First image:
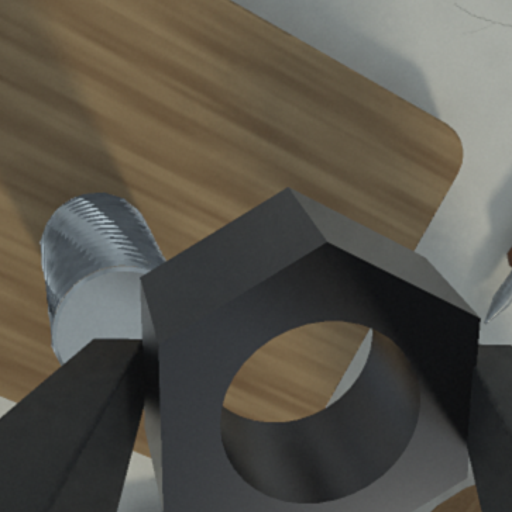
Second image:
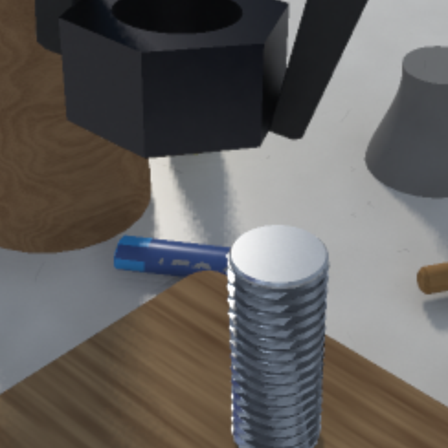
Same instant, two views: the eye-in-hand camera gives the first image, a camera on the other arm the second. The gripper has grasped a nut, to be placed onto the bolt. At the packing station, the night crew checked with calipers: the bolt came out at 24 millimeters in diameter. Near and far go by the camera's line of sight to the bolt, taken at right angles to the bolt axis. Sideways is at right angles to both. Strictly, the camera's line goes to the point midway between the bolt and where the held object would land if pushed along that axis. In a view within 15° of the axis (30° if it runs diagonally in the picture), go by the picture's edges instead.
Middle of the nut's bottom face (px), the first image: (284, 342)
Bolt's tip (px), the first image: (123, 333)
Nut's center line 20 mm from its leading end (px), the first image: (321, 413)
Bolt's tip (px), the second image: (278, 252)
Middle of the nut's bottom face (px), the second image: (178, 111)
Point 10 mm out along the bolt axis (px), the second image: (279, 217)
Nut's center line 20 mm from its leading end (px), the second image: (177, 12)
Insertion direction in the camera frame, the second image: [-0.02, 0.73, 0.69]
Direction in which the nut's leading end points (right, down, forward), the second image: [-0.05, 0.79, 0.60]
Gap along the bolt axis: 40.1 mm
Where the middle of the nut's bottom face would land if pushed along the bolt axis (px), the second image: (188, 269)
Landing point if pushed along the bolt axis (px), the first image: (230, 264)

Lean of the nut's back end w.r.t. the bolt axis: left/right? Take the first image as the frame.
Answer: Left

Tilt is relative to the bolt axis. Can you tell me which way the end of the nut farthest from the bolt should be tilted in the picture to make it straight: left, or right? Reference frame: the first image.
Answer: Right

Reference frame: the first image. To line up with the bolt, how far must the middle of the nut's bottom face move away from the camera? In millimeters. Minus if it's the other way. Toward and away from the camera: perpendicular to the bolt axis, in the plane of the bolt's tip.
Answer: 3.0

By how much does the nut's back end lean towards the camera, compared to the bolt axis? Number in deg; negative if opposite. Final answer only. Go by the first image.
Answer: -6

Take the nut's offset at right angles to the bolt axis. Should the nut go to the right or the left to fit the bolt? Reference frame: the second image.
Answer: It should go to the right.

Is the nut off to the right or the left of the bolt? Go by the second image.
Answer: It's off to the left.

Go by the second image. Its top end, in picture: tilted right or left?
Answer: right

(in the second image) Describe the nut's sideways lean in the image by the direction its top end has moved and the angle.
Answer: Right, 2°
